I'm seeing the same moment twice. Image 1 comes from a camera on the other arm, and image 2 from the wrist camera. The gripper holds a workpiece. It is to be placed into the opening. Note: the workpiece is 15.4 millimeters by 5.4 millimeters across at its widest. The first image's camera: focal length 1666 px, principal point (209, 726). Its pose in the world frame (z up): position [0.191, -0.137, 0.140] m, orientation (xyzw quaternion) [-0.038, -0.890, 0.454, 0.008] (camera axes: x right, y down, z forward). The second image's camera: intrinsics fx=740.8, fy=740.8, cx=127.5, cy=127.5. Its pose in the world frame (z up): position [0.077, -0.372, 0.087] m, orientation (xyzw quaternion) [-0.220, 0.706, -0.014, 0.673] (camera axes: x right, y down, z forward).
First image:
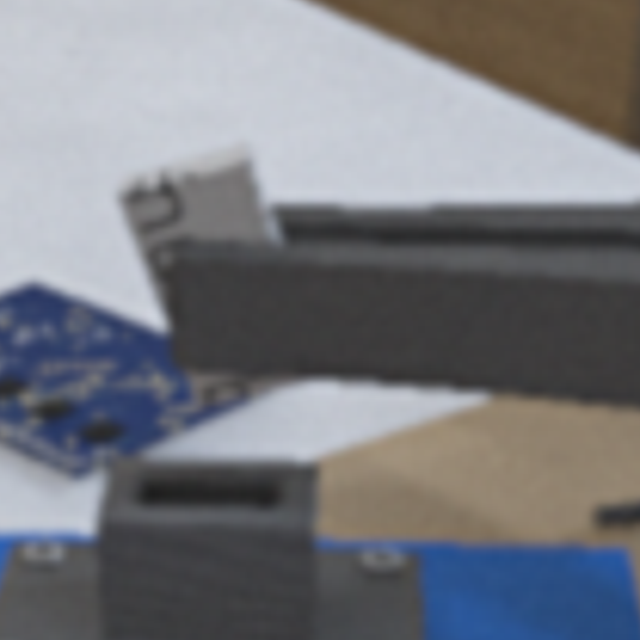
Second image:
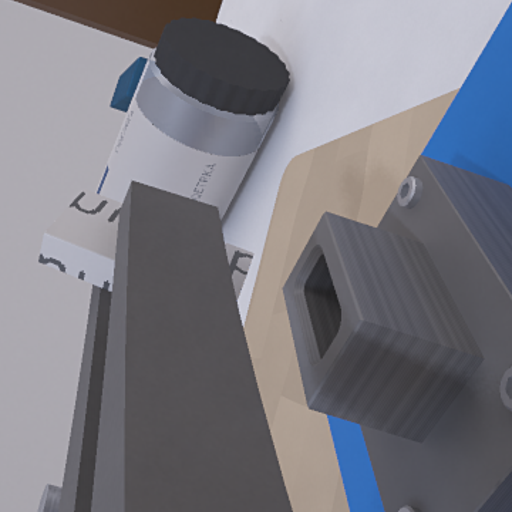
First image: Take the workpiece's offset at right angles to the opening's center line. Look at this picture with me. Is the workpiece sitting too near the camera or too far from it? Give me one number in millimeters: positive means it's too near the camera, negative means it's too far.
-1.0 mm
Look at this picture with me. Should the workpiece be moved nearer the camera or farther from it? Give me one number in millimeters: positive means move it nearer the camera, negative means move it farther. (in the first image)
+1.0 mm
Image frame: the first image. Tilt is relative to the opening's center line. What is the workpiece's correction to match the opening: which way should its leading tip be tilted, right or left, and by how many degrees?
Left, 17.2 degrees
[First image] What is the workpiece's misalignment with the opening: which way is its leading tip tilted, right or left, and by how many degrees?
Right, 17.2 degrees
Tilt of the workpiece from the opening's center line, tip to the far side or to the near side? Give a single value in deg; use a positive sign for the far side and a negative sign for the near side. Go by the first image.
5.6
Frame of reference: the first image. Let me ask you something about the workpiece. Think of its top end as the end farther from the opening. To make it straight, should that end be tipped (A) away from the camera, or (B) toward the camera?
A
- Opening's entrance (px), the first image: (210, 488)
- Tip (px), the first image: (258, 383)
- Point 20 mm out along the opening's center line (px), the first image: (206, 339)
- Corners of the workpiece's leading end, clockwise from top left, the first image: (200, 386), (319, 356), (318, 379), (197, 410)
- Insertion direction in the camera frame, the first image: [0.02, 0.81, 0.59]
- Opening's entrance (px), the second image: (315, 301)
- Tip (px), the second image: (240, 293)
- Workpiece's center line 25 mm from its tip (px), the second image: (83, 231)
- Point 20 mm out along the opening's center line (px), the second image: (194, 263)
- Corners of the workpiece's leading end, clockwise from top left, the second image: (254, 252), (244, 280), (223, 338), (234, 308)
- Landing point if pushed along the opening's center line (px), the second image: (327, 321)
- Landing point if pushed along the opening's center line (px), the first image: (258, 483)
